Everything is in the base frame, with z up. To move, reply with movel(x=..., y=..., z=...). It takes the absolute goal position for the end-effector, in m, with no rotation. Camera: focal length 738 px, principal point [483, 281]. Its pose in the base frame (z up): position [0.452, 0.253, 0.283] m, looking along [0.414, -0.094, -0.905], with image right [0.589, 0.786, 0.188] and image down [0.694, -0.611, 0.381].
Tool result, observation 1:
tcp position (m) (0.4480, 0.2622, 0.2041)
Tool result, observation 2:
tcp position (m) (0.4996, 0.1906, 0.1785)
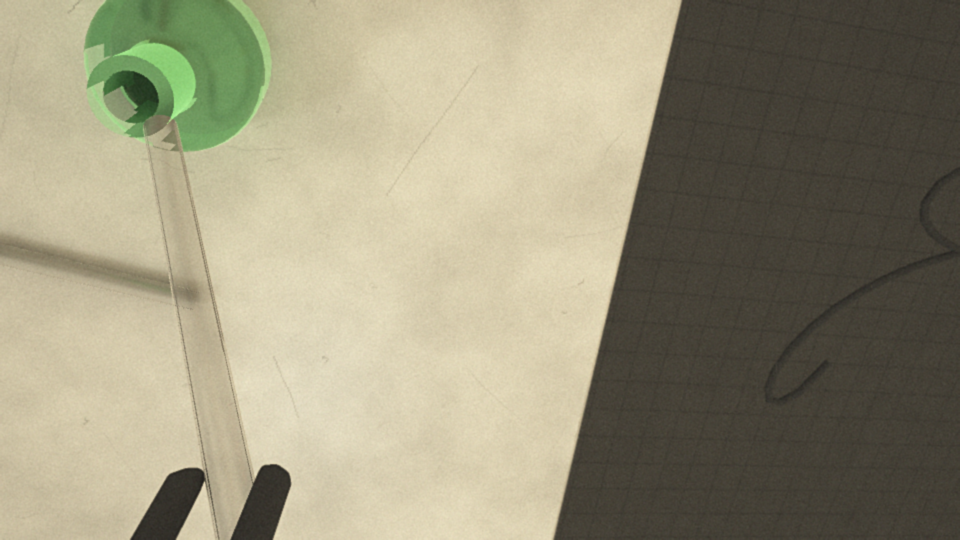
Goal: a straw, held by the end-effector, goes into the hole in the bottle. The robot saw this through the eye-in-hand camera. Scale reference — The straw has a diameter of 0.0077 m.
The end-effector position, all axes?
(0.4996, 0.1906, 0.1785)

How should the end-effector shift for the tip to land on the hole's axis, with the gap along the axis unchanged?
movel(x=0.4904, y=0.1894, z=0.1785)

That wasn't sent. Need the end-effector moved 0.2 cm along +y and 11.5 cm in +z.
movel(x=0.4996, y=0.1926, z=0.2935)
